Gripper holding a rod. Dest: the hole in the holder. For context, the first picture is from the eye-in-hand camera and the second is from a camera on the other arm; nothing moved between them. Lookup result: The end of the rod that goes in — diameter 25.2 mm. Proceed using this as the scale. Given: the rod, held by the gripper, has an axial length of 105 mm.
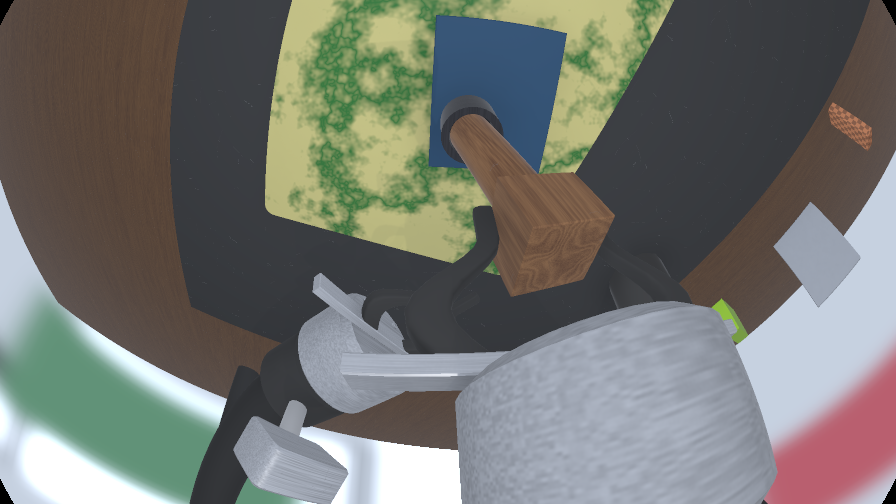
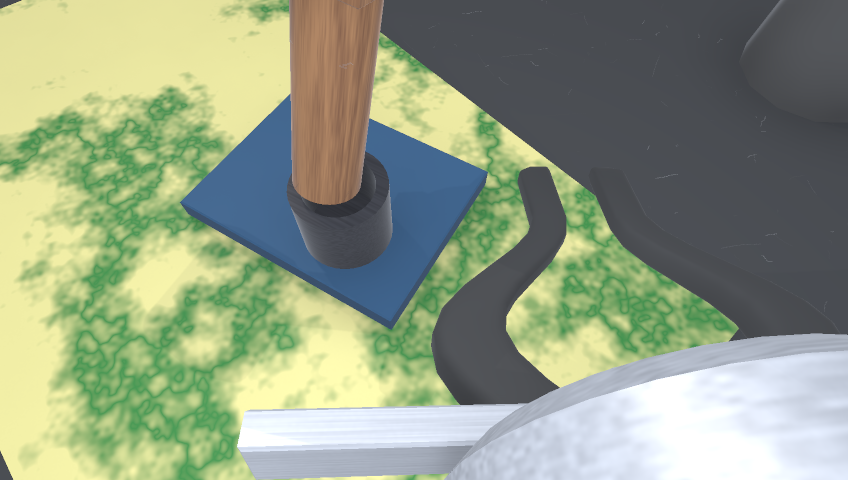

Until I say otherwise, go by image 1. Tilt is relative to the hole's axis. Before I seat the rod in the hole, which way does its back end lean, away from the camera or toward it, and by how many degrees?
Away from the camera, by 8 degrees.

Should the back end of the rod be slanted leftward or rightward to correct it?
It should be slanted leftward.

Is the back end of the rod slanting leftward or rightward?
It slants rightward.

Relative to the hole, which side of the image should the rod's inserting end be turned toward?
Right

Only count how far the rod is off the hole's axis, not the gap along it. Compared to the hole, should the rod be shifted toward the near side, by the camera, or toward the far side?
Toward the far side, 3.6 mm.

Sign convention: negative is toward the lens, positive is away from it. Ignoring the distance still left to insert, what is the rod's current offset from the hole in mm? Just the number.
-3.6

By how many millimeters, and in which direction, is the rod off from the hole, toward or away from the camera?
3.6 mm toward the camera

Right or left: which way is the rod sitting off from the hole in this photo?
left
